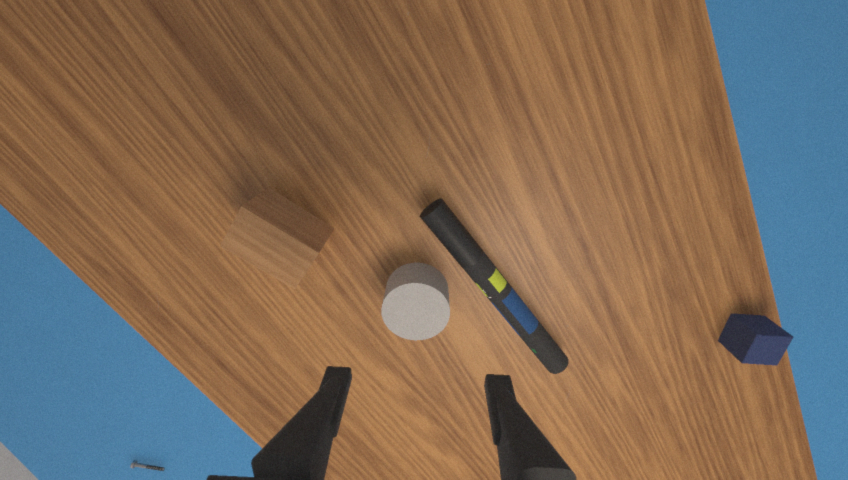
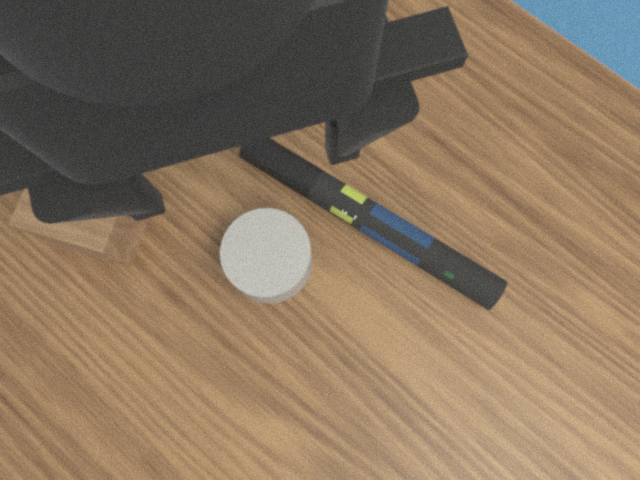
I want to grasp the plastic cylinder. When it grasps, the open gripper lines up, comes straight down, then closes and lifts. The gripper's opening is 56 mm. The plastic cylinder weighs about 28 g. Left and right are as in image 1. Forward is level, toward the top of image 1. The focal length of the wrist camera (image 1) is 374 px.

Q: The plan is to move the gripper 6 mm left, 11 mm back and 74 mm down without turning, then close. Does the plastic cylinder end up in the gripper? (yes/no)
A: yes

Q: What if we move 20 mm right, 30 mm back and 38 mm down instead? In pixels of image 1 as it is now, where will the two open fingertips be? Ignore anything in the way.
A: (406, 365) and (508, 371)

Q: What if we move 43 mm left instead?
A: (250, 371) and (382, 378)
